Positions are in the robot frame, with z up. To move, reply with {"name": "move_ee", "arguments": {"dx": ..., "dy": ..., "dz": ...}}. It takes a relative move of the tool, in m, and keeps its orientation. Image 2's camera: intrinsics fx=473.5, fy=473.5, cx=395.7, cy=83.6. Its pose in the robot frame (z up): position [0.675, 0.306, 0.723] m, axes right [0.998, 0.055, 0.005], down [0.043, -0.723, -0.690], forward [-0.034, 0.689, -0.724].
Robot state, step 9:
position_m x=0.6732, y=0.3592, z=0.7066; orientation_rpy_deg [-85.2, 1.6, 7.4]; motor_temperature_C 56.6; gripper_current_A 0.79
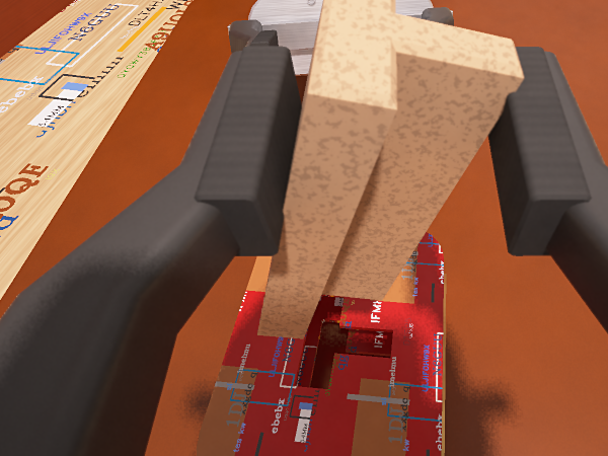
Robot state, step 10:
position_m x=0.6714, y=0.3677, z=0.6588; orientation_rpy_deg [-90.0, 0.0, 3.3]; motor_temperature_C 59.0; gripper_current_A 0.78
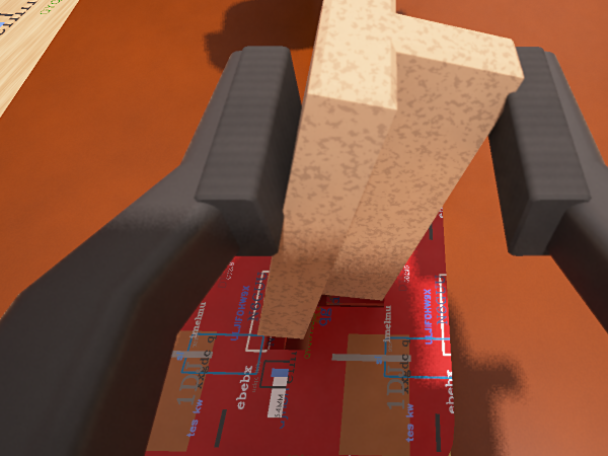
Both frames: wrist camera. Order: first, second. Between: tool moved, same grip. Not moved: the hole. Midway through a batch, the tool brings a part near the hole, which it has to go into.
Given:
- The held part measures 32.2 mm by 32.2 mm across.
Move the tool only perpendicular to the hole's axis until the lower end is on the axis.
{"name": "move_ee", "arguments": {"dx": -0.0001, "dy": 0.0010, "dz": 0.0000}}
